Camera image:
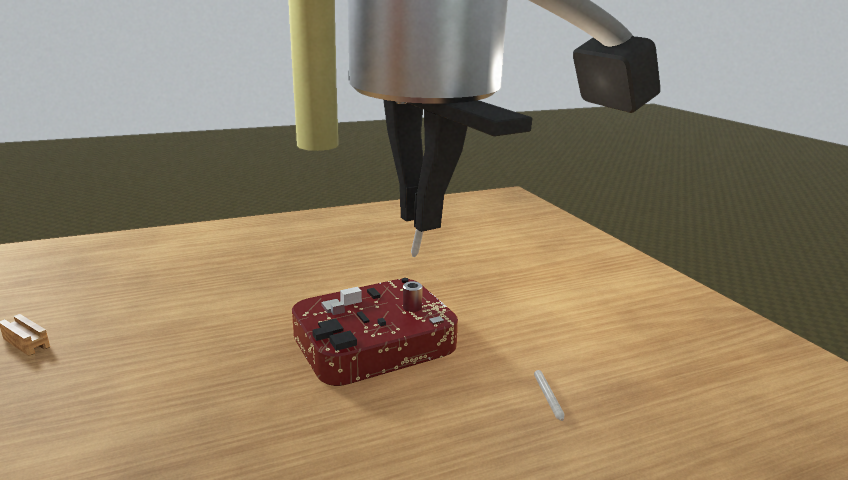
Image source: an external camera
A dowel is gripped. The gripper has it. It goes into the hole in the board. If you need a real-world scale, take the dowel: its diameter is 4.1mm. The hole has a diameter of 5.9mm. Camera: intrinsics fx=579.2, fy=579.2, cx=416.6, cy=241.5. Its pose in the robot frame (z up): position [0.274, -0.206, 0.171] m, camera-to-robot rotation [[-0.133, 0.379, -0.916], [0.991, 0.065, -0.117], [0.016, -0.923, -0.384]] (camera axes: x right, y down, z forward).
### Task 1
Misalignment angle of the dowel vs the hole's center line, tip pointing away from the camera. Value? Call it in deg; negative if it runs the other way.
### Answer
-27
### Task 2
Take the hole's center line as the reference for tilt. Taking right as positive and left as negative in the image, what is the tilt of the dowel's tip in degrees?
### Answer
-12°
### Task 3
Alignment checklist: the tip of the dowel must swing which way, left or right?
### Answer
right
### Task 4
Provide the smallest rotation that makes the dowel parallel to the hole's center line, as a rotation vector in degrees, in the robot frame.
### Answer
[9, 28, 0]
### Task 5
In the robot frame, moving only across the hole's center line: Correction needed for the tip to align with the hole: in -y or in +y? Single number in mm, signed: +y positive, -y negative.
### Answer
-0.5
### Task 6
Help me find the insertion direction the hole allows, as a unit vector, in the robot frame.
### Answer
[0.00, 0.00, -1.00]
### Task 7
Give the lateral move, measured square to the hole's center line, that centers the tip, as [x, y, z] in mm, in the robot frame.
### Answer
[-1.5, -0.5, 0.0]
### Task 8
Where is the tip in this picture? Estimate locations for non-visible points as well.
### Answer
[413, 257]
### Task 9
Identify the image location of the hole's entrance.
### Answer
[412, 285]
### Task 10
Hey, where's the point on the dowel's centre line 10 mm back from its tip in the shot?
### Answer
[418, 238]
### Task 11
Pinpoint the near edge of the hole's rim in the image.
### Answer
[412, 288]
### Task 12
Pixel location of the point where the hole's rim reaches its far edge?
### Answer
[412, 282]
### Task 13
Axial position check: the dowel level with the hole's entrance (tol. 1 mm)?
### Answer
No
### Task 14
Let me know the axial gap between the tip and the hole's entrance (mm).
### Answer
17.2
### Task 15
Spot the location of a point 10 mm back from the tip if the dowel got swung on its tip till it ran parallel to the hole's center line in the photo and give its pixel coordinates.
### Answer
[413, 239]
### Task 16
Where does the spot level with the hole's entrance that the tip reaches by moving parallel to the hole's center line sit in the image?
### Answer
[413, 286]
